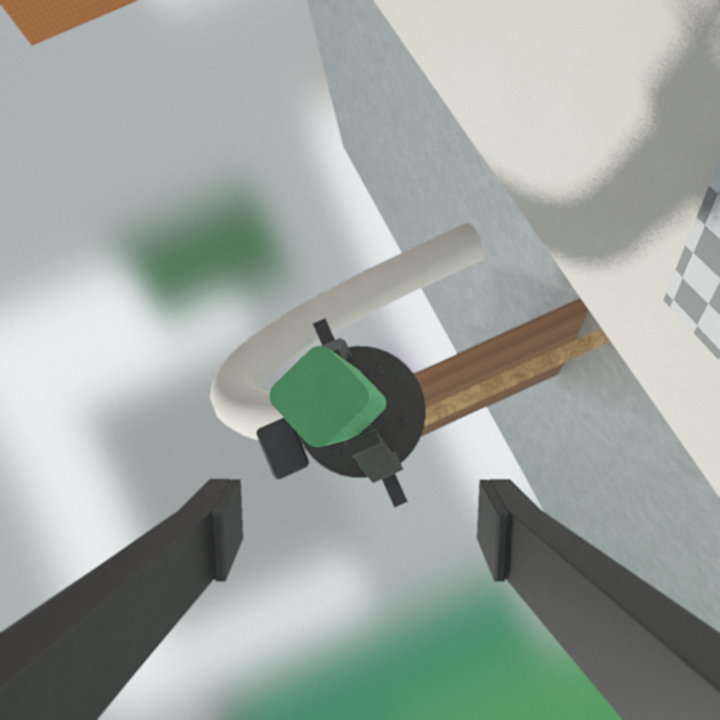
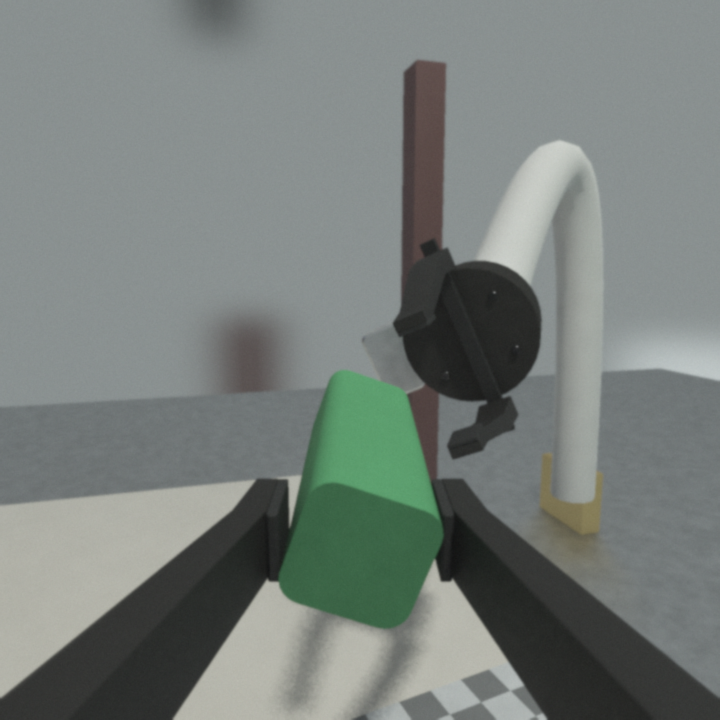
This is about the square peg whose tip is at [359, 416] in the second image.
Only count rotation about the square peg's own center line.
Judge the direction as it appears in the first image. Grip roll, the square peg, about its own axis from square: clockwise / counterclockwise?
Counterclockwise

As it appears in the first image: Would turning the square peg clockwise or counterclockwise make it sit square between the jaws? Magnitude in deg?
19.6° clockwise

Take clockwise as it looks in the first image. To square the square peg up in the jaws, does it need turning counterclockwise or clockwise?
Clockwise
